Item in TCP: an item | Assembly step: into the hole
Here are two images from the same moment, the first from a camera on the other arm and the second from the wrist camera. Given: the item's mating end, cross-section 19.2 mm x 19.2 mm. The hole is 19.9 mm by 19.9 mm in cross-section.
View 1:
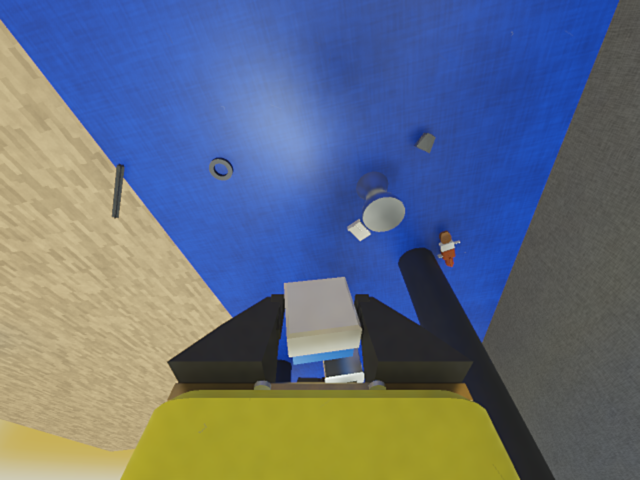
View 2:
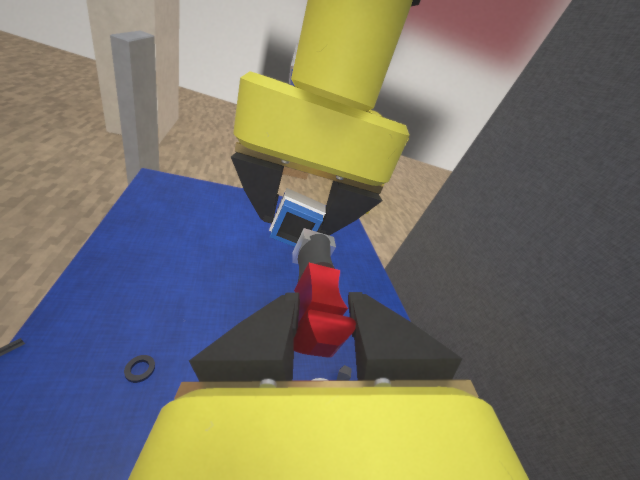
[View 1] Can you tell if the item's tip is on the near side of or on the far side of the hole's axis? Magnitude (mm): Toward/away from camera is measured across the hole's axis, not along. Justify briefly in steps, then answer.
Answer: View 1: leading end at (341, 357), hole at (319, 334)
View 2: leading end at (312, 243), hole at (295, 229)
Let g be the gap along the axis, d the offset away from view 1's camera, and s the offset to the right in view 1
s ≈ 11.7 mm
In view 1 it looks 10.9 mm out along the axis: 0.55 g - 0.83 d + 0.07 s = 10.9
In view 2 it looks 6.9 mm out along the axis: 0.52 g + 0.85 d + 0.02 s = 6.9
Solving: g = 15.7 mm, d = -1.8 mm
Answer: Near side, 1.8 mm
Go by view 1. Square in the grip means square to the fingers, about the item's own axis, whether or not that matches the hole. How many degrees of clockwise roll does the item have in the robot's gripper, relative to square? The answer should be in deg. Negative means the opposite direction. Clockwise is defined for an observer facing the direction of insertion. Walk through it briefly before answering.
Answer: Across its leading end, its midline runs from (323, 359) to (358, 354)
Square in the fingers, that would run from (324, 352) to (358, 361)
So it's rolled about 24° clockwise
Answer: 24
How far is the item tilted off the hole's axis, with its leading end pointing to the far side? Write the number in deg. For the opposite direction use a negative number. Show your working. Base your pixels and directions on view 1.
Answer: Leading end at (341, 357)
30 mm back along its center line: (343, 381)
If it were straight, that would be at (338, 384)
The difference has a component of 3.5 px to the far side
At about 1.76 px/mm, that's 3.5 / 1.76 = 2.0 mm
Its tail end leans asin(2.0 / 30) = 4° that way, so its leading end points to the near side
Answer: -4
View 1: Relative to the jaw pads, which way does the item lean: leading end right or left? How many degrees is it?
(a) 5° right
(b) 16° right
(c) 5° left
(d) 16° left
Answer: c
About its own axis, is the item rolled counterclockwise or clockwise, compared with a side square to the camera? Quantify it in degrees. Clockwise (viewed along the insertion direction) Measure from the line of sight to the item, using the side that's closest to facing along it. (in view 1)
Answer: Clockwise, 4°
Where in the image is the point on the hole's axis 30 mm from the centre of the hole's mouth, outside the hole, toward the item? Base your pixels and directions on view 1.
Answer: (318, 366)
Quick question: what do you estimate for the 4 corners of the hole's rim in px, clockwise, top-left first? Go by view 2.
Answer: (287, 211), (315, 223), (303, 246), (276, 235)
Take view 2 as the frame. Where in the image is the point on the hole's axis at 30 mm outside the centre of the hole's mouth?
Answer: (291, 257)
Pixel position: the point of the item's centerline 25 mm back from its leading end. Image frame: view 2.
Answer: (315, 273)
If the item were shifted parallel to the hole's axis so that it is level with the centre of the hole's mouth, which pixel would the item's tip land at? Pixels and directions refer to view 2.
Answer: (313, 230)
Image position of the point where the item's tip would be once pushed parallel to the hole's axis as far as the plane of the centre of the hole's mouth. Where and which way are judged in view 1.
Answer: (342, 339)
